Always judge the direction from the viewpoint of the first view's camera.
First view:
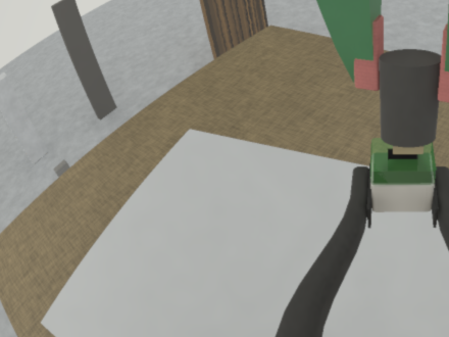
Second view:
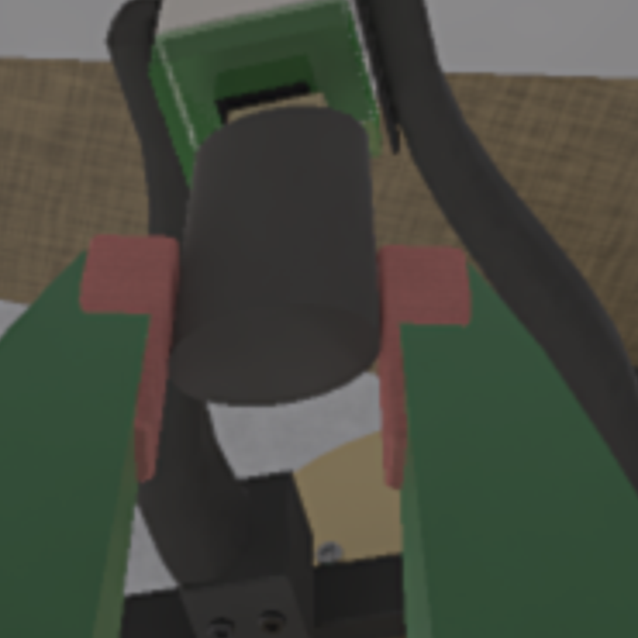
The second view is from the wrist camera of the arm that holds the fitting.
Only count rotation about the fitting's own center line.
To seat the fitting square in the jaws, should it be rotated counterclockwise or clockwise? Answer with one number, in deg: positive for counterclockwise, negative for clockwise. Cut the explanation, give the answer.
-16
